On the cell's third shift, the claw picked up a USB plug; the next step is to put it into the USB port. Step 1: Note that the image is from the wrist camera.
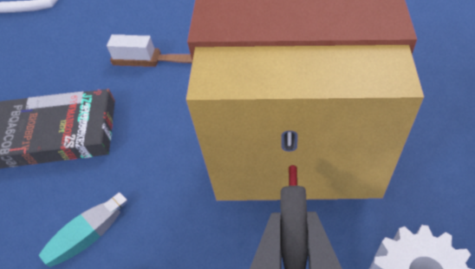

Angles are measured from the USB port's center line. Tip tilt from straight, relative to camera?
7° toward the camera.

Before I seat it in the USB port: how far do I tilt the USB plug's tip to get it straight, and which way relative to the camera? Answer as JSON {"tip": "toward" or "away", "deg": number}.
{"tip": "away", "deg": 7}

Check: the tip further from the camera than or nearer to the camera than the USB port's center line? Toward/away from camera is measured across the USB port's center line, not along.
further

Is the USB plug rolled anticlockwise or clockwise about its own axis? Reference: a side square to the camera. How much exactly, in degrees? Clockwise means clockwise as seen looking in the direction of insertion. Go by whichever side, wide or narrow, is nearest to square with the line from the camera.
0 deg

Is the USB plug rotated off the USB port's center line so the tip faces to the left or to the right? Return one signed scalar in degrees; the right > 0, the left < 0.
0

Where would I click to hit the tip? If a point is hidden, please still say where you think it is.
(292, 170)

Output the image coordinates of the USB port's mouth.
(289, 141)

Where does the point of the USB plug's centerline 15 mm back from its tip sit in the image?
(293, 220)

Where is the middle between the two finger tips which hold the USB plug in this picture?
(293, 221)

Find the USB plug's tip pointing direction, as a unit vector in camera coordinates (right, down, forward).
[-0.01, -0.88, 0.47]

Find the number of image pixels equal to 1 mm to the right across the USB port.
3.4

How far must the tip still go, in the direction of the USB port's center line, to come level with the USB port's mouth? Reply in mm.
8.7 mm

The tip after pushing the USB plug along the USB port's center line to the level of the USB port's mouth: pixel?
(292, 146)

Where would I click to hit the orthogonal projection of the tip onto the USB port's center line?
(290, 165)

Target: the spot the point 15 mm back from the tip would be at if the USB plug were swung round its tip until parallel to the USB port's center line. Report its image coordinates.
(294, 218)
